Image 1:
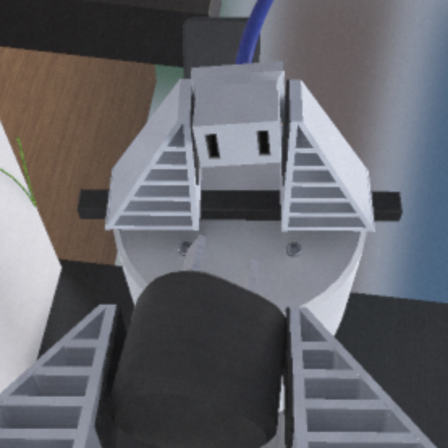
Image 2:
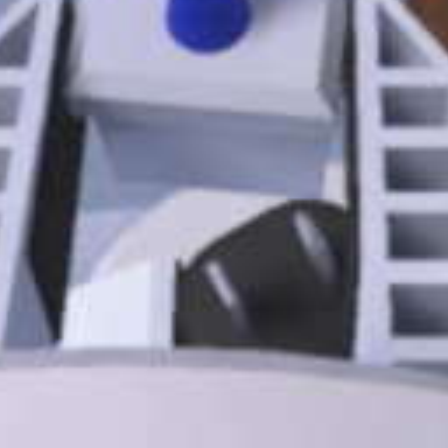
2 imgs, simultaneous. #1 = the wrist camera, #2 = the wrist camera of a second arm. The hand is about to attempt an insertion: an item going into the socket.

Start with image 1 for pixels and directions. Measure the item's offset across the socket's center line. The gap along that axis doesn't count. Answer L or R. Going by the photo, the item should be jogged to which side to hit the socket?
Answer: R
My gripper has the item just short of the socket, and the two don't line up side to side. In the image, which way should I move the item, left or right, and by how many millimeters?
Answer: Right, 2 mm
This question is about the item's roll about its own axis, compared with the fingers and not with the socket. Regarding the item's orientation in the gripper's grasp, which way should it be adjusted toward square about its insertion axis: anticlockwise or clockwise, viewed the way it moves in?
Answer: Anticlockwise
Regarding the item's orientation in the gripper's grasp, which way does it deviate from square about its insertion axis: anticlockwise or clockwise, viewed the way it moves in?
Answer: Clockwise
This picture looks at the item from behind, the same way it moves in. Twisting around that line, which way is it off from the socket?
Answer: Clockwise.
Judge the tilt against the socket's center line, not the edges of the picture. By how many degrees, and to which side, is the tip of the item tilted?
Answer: 6° to the right
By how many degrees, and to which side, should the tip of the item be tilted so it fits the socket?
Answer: 6° to the left
